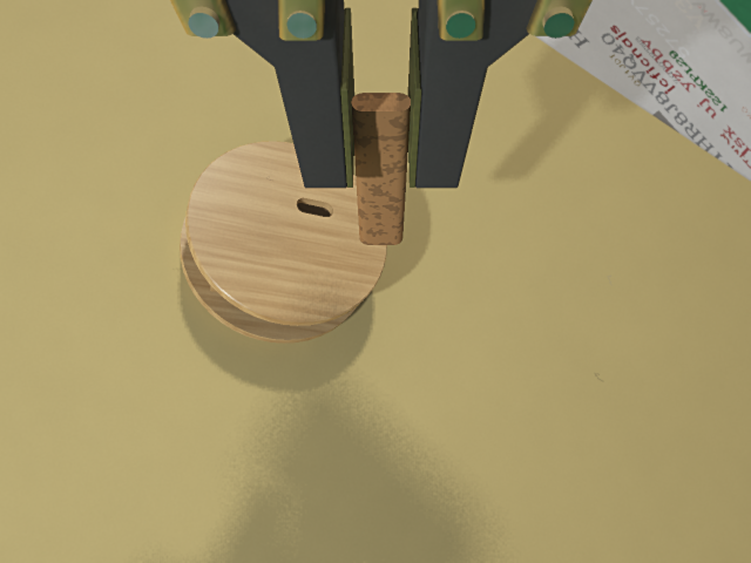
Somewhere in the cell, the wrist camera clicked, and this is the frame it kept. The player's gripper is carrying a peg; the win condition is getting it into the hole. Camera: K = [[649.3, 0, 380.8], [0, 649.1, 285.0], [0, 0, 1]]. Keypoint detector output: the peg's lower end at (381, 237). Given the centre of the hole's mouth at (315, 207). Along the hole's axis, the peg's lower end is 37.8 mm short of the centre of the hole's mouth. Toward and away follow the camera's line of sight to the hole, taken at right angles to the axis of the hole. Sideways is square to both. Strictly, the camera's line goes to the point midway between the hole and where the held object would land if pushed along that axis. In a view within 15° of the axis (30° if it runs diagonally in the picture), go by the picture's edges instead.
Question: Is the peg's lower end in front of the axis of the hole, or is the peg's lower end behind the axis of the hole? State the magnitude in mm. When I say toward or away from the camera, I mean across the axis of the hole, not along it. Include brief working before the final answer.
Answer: Tip at (381, 237), hole at (315, 207)
Gap along the axis ≈ 37.8 mm
Pushed straight in, it lands at (337, 291)
Its miss has a component of 57.7 px toward the viewer
Scale that way ≈ 2.56 px/mm
Offset = 57.7 / 2.56 = 22.5 mm
=> In front, 22.5 mm

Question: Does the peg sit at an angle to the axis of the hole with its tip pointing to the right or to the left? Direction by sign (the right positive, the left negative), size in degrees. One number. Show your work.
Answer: Tip at (381, 237)
50 mm back along its center line: (381, 112)
If it were straight, that would be at (469, 125)
The difference has a component of 81.3 px to the left
At about 4.87 px/mm, that's 81.3 / 4.87 = 16.7 mm
Its upper end leans asin(16.7 / 50) = 20° that way, so its tip points to the right
=> 20

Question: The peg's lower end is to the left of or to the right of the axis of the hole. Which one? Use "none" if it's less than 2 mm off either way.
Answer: Right
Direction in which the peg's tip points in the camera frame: [0.00, 0.44, 0.90]
